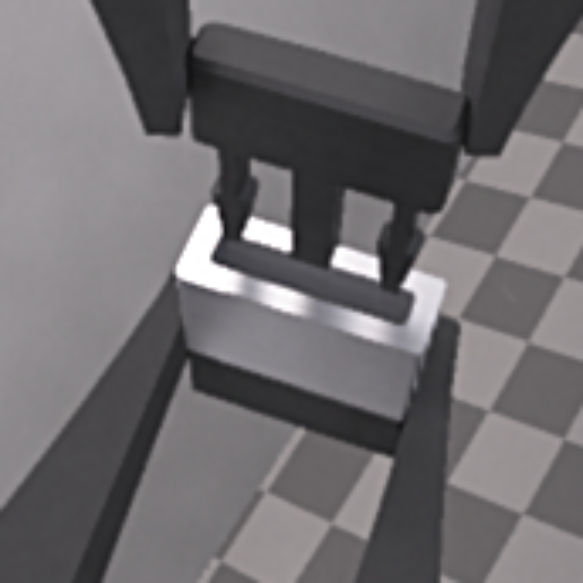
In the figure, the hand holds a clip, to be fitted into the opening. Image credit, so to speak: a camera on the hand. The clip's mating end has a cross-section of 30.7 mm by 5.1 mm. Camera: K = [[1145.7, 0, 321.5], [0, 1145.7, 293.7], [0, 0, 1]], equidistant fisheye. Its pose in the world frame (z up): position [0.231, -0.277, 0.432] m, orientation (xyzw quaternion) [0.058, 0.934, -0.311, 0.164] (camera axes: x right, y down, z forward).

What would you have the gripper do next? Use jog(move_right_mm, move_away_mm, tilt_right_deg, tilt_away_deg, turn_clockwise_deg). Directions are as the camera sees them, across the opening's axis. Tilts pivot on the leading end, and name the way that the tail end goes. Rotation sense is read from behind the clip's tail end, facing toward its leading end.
jog(-0.2, 0.0, 0, 0, 0)
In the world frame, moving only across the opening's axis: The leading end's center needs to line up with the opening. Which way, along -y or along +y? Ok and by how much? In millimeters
0.1 mm -y
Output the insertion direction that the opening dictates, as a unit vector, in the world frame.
[0.38, -0.11, -0.92]
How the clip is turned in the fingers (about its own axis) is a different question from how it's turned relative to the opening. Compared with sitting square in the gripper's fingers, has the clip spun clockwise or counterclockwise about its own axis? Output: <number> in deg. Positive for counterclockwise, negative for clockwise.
-16.4
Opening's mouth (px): [311, 277]
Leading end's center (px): [314, 252]
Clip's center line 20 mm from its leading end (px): [320, 172]
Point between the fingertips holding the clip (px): [324, 106]
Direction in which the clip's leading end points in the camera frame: [-0.04, 0.50, 0.86]
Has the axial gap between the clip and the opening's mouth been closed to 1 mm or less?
No
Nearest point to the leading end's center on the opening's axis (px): [313, 252]
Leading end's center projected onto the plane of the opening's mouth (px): [312, 277]
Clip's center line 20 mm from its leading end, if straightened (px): [320, 171]
